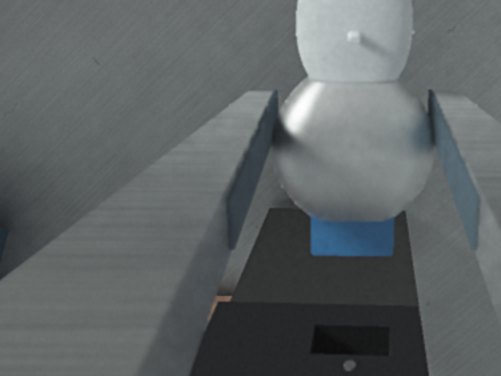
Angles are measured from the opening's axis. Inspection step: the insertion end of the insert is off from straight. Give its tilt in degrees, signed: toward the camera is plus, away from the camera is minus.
-3°
